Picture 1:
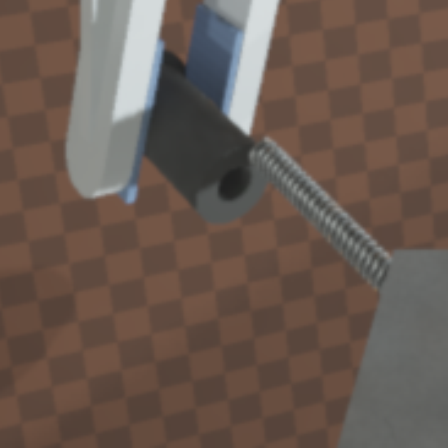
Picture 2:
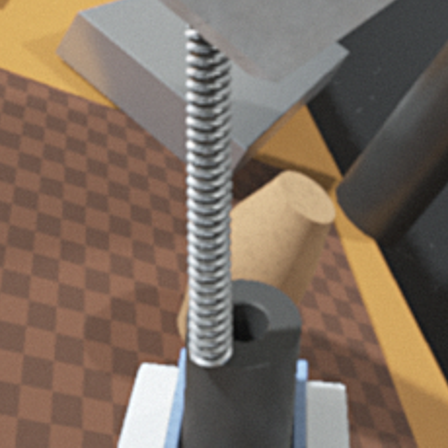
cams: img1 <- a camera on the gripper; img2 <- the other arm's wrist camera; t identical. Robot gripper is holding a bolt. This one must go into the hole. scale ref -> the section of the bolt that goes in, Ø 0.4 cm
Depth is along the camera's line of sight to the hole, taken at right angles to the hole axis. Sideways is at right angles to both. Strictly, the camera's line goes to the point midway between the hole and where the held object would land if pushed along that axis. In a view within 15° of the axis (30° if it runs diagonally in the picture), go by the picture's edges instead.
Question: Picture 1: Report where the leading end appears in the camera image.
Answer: (260, 150)
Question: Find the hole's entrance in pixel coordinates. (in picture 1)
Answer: (235, 184)
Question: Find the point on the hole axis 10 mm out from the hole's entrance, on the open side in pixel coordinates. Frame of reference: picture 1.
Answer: (276, 225)
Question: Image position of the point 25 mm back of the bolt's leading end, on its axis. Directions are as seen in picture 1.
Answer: (379, 269)
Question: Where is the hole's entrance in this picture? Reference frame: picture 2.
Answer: (244, 320)
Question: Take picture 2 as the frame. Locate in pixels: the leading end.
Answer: (210, 352)
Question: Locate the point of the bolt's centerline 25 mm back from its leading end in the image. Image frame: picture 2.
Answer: (209, 102)
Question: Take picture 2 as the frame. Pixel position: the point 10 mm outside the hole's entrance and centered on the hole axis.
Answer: (249, 236)
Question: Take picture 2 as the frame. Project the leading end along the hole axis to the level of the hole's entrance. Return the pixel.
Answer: (210, 355)
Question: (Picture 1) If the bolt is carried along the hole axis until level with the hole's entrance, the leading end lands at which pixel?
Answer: (259, 149)
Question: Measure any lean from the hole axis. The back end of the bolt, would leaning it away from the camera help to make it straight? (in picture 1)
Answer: No
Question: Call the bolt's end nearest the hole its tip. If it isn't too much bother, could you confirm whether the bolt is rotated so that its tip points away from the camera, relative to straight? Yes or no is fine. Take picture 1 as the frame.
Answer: No
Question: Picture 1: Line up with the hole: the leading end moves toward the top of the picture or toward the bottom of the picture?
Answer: Down
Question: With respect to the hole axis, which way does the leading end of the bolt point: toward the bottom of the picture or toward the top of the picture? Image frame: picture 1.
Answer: Up
